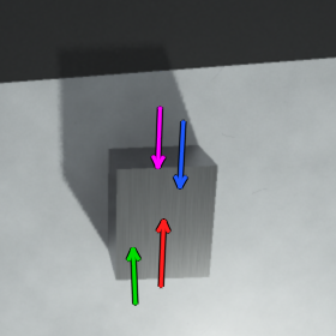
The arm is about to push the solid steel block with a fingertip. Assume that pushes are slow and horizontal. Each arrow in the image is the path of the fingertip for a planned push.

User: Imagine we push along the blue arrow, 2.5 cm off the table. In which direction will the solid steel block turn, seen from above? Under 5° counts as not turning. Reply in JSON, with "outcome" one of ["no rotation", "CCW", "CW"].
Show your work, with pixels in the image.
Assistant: The push goes from (183, 122) to (179, 186).
In the image, it goes mostly down.
The center of mass is at (157, 211).
The push's line passes right of the center of mass.
Pushing down, right of the center of mass, turns it clockwise.
Answer: {"outcome": "CW"}
